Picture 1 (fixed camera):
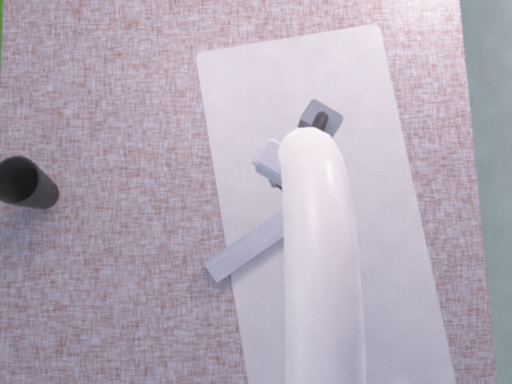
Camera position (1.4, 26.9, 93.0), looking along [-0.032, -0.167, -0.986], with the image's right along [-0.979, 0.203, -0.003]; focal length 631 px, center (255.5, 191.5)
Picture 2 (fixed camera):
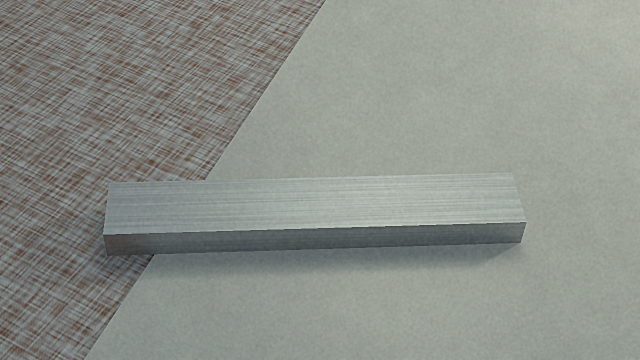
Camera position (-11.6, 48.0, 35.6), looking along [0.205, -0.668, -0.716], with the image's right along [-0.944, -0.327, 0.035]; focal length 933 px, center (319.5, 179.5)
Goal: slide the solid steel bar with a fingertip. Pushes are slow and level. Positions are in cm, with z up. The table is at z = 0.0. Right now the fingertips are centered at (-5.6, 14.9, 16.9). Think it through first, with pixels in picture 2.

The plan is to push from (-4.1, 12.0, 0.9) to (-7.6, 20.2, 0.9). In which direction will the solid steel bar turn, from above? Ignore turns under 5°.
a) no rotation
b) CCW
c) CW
Center of mass: (315, 212)
Path: (383, 147) to (405, 278)
Looking along the push, its line passes 4.0 cm left of the center of mass.
Pushing on the left turns it clockwise.
Answer: c
